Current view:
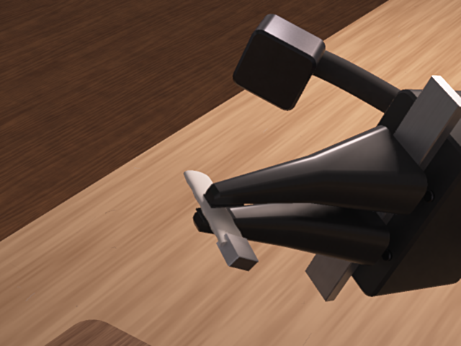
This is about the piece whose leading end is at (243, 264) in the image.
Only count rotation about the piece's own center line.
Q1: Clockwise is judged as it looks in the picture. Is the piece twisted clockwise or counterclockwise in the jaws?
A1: clockwise
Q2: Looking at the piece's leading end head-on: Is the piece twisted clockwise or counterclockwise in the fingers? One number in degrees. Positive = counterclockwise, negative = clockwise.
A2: -18.7
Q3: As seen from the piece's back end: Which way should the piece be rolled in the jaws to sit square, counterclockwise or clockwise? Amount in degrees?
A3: clockwise, 18.7 deg
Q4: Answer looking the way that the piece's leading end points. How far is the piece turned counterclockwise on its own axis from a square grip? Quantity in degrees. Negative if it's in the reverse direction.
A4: 18.7
